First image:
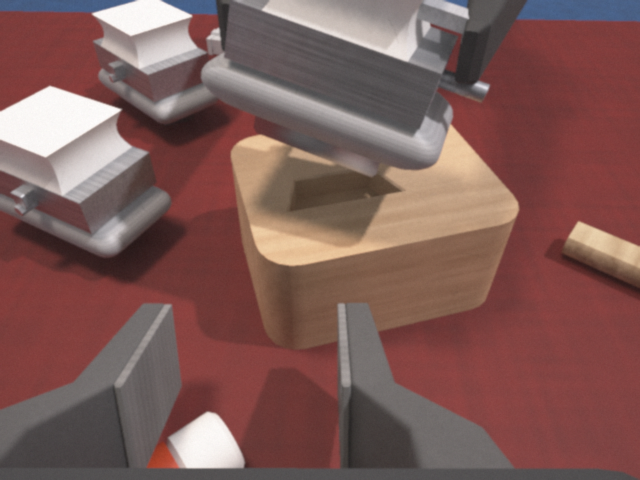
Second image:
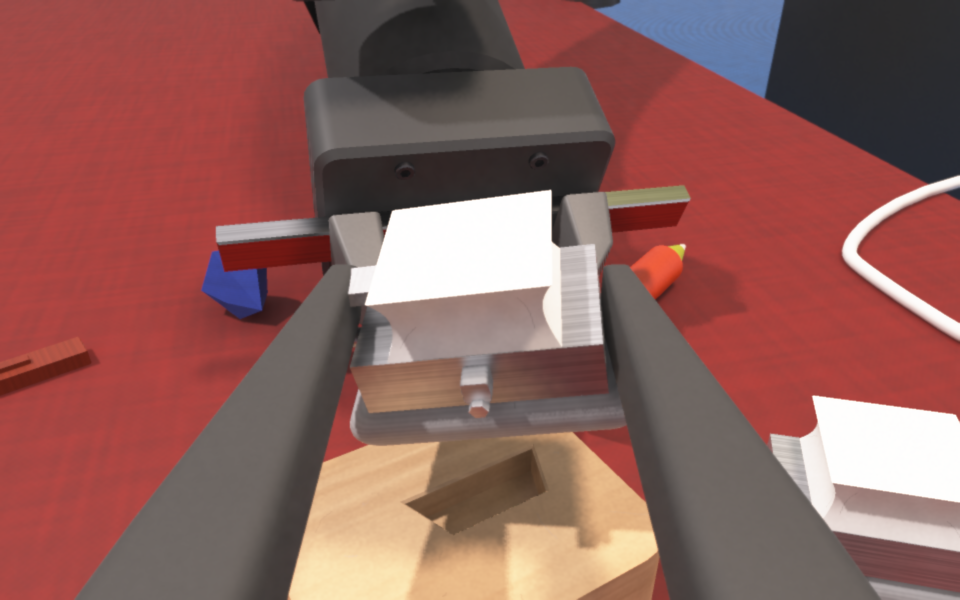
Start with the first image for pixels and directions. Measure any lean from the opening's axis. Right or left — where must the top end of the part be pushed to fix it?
It must be pushed to the left.

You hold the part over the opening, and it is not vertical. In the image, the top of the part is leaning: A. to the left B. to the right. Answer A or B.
B

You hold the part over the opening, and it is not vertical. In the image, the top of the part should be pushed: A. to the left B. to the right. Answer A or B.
A

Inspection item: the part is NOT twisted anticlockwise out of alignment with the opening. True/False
True

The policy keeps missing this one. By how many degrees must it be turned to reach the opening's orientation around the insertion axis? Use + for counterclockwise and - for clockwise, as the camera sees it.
36°

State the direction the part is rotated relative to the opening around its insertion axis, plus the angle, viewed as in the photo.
clockwise, 36°

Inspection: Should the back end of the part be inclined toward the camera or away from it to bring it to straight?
The back end should be inclined 4° toward the camera.

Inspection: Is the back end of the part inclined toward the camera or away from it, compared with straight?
The back end is inclined 4° away from the camera.

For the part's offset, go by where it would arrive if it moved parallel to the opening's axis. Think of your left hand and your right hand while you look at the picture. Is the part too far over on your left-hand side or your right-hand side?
It's too far over on the left-hand side.

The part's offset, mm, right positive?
-4.6 mm

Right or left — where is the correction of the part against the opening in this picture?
Right

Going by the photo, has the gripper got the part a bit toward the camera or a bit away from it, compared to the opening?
A bit toward the camera, 3.7 mm.

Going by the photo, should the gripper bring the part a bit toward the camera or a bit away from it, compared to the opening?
A bit away from the camera, 3.7 mm.

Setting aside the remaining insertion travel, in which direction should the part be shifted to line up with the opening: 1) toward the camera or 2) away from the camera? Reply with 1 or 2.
2
